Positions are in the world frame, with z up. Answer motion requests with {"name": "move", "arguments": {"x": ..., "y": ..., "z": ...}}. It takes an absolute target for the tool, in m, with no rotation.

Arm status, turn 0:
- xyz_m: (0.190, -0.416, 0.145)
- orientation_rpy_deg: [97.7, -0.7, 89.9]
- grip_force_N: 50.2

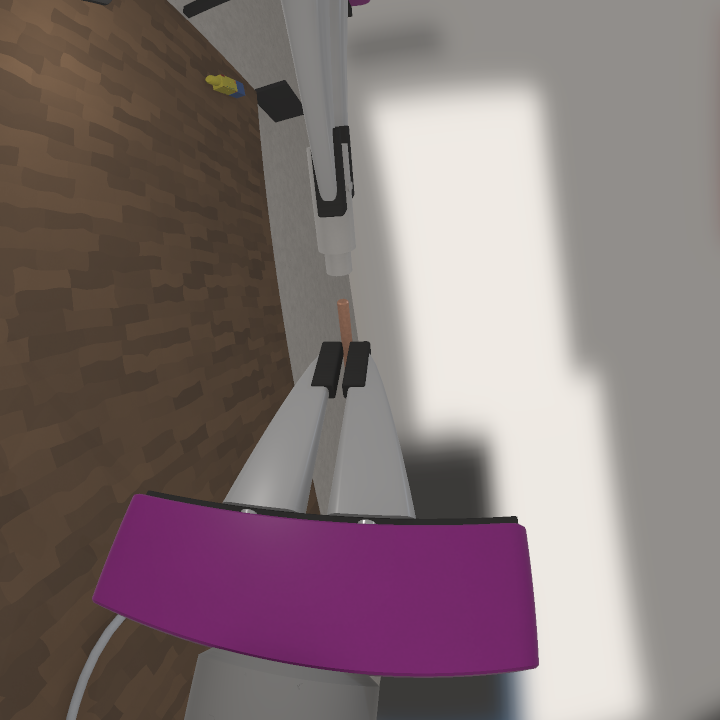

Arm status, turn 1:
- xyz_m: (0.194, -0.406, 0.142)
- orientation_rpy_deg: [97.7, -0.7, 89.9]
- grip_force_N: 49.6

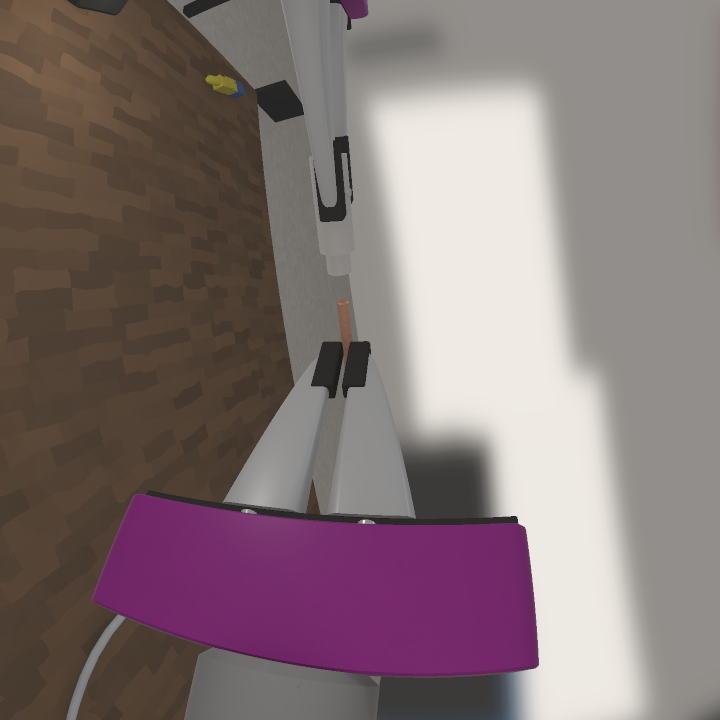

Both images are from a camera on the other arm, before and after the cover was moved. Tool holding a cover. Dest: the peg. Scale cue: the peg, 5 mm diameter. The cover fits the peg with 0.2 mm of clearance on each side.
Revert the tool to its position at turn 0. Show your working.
Now at (0.194, -0.406, 0.142)
Move by (-0.004, -0.010, 0.003)
x: 0.194 - 0.004 = 0.190
y: -0.406 - 0.010 = -0.416
z: 0.142 + 0.003 = 0.145
=> {"name": "move", "arguments": {"x": 0.190, "y": -0.416, "z": 0.145}}
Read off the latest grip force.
49.6 N
